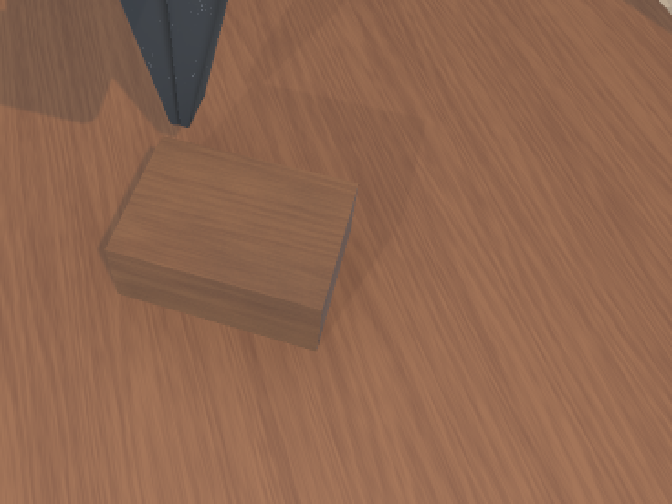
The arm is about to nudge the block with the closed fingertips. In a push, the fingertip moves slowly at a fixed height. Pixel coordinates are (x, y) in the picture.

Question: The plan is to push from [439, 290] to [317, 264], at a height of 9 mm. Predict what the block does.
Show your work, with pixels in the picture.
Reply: In the picture, it goes mostly left.
The center of mass is at [236, 239]. Projected to the push's height, it's at [236, 247].
The push's line passes through the center of mass.
Pushing left, through the center of mass, slides it with almost no turn.
Answer: It slides along with almost no turn.
